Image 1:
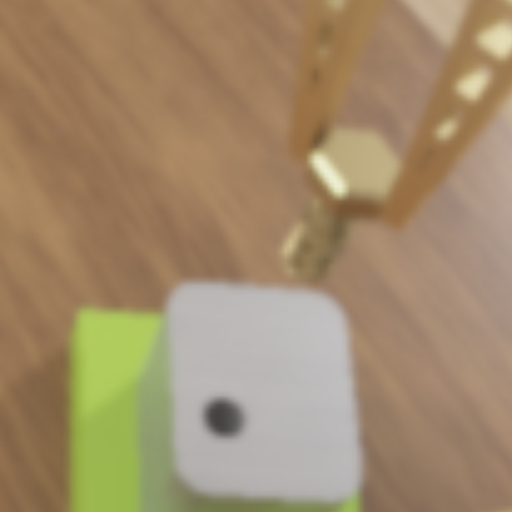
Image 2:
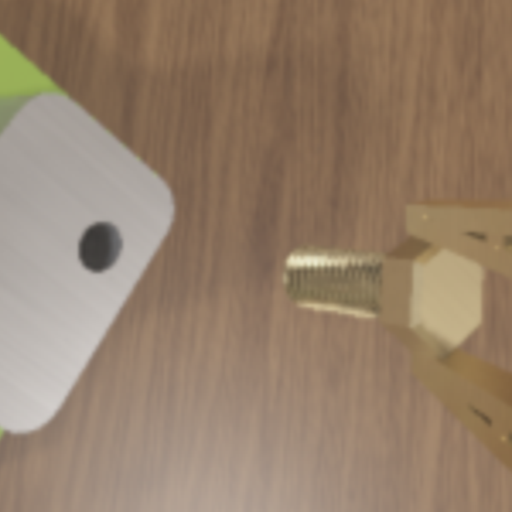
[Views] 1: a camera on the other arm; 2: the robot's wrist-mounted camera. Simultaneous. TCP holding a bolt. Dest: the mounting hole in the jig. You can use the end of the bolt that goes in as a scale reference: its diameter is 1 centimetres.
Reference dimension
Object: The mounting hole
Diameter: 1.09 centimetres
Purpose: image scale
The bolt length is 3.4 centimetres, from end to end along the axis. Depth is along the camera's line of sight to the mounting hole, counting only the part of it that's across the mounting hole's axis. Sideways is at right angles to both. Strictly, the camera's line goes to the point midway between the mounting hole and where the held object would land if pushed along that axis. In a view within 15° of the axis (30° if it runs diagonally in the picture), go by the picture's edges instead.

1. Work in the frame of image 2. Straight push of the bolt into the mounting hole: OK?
Yes. It's lined up and straight, so push it straight in.
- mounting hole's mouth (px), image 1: [224, 418]
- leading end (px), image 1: [307, 263]
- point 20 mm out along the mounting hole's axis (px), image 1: [246, 378]
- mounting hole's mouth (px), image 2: [100, 246]
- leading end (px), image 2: [302, 274]
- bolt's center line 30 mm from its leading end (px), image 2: [434, 292]
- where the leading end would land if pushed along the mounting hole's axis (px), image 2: [100, 247]
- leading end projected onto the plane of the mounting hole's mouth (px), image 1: [224, 417]
